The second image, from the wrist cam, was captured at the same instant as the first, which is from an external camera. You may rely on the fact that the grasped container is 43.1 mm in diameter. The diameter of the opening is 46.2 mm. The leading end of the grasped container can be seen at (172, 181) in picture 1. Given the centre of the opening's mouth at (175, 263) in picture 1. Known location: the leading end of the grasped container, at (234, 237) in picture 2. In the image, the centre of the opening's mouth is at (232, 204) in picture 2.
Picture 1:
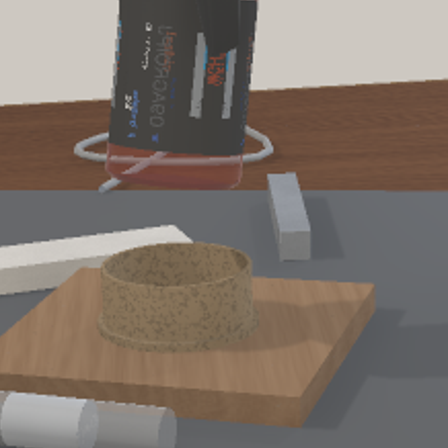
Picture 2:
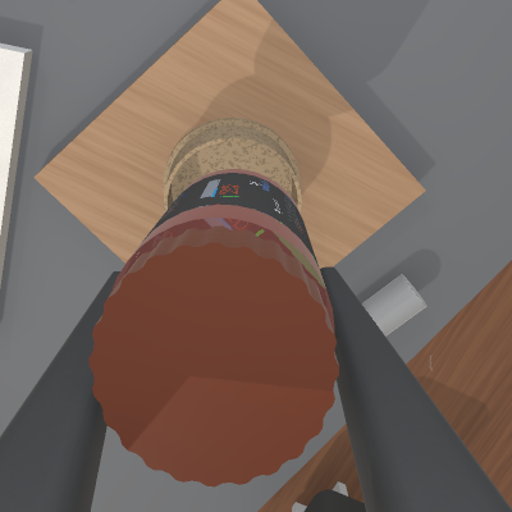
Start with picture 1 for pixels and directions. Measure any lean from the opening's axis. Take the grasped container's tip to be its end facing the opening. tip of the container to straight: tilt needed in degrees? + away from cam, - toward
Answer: +9°
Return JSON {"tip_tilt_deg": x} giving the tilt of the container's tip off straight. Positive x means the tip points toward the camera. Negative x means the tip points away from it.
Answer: {"tip_tilt_deg": 9}
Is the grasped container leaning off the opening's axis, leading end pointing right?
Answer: no
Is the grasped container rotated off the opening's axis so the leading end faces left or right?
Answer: left
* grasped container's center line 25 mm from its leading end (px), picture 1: (179, 103)
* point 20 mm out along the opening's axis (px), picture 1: (173, 204)
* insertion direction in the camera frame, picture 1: [0.06, 0.95, 0.32]
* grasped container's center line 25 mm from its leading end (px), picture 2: (230, 260)
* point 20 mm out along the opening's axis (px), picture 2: (234, 227)
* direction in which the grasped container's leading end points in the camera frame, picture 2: [0.05, -0.06, 1.00]
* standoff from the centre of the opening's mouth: 0.0278 m
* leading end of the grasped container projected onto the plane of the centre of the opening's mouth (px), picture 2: (232, 204)
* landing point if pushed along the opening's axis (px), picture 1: (175, 263)
